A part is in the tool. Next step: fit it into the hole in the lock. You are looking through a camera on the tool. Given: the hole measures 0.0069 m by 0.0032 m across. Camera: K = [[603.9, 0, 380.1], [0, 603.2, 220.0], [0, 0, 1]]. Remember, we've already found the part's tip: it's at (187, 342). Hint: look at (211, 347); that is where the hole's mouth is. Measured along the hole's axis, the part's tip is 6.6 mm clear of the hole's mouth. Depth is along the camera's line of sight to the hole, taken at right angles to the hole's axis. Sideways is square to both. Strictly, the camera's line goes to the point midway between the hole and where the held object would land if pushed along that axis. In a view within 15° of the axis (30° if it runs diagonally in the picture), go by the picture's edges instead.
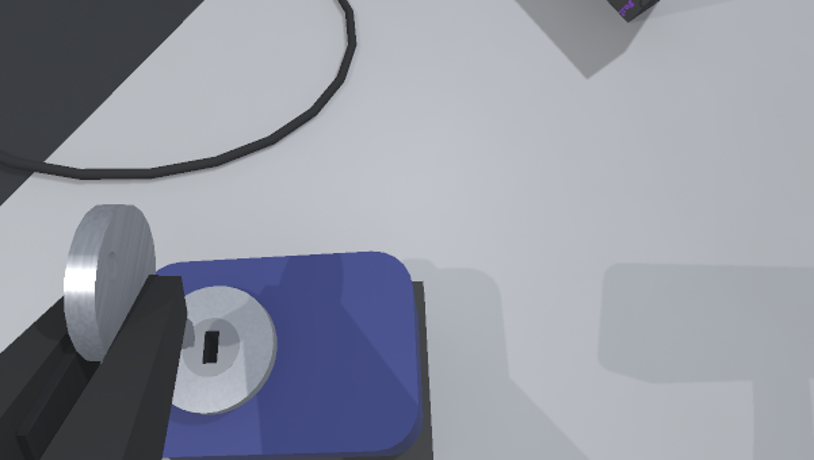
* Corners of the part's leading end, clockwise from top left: (181, 337), (195, 337), (193, 347), (179, 347)
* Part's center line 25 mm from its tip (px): (147, 309)
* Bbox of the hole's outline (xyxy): [202, 330, 219, 363]
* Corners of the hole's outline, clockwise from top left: (205, 331), (219, 330), (216, 363), (202, 363)
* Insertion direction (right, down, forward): [0.10, 0.39, 0.92]
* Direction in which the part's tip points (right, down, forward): [-0.03, 0.40, 0.91]
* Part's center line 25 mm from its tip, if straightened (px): (128, 311)
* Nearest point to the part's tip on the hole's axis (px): (199, 340)
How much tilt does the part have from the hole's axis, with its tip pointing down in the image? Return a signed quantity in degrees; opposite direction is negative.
4
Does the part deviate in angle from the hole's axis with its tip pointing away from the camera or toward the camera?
Away
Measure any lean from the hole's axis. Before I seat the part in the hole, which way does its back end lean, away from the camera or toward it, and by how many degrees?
Toward the camera, by 6 degrees.
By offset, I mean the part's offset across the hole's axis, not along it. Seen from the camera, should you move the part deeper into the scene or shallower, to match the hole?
Shallower
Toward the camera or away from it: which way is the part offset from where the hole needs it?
Away
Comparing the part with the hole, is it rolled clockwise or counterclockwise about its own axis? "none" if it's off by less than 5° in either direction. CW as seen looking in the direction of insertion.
none
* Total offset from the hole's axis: 2.5 mm
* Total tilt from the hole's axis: 7°
